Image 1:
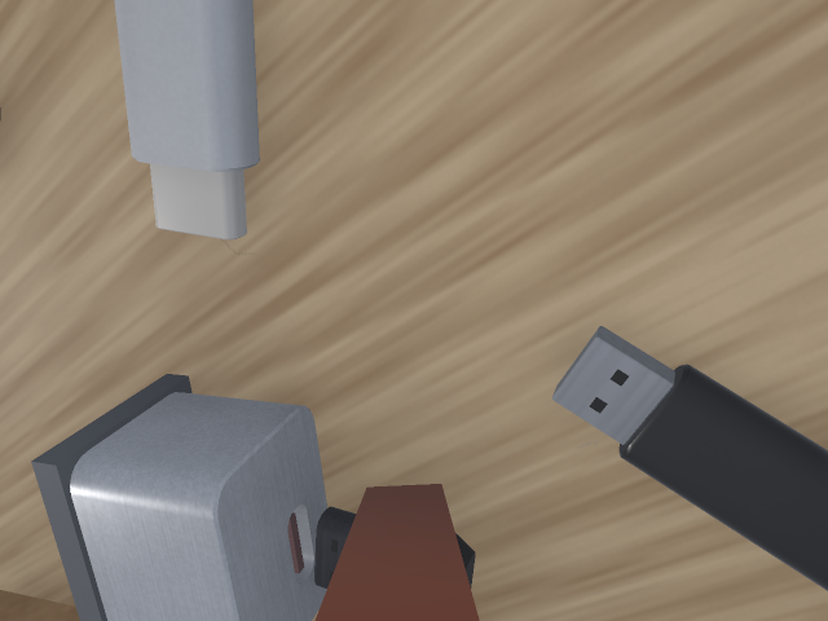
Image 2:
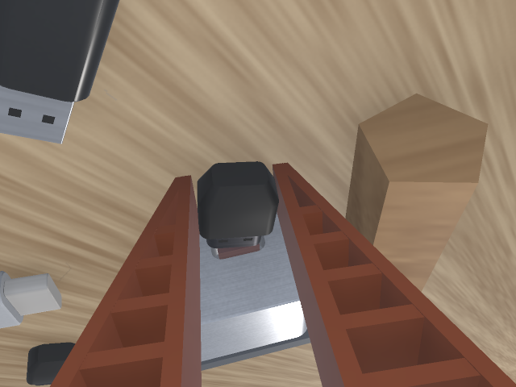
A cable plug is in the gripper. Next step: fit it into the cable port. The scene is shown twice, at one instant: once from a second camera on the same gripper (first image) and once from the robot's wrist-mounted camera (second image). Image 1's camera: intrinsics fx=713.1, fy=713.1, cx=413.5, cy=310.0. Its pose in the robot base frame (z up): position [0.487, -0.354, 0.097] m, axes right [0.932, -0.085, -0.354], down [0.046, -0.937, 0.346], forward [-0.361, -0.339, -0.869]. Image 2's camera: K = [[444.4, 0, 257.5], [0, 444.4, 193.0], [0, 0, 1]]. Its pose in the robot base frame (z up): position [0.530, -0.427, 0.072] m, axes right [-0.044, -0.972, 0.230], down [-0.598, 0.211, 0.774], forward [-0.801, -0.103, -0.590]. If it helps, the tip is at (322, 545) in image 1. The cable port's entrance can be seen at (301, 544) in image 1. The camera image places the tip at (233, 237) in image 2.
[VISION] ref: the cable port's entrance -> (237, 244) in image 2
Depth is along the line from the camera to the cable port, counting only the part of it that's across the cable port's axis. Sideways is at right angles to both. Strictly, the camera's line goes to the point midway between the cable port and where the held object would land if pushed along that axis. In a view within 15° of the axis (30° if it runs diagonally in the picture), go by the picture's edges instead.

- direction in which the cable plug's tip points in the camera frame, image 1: [-0.93, -0.18, 0.31]
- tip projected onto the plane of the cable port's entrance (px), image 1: (299, 541)
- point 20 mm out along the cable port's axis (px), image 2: (231, 201)
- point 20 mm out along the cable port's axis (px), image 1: (409, 564)
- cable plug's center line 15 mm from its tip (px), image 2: (236, 202)
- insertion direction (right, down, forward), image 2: [0.04, 0.60, 0.80]
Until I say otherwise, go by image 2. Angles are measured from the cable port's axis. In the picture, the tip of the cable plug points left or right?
left
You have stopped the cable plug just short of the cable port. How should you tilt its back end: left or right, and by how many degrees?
Left, 8°
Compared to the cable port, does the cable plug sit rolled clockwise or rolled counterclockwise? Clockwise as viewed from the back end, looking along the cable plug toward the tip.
clockwise
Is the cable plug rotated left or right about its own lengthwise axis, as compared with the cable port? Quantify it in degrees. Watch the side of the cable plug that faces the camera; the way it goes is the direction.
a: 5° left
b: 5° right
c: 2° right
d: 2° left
a
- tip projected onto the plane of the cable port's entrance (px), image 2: (235, 246)
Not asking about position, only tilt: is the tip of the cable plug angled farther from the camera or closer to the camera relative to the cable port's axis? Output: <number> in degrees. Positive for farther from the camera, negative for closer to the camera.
0
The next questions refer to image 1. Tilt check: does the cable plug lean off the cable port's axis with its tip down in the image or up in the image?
up
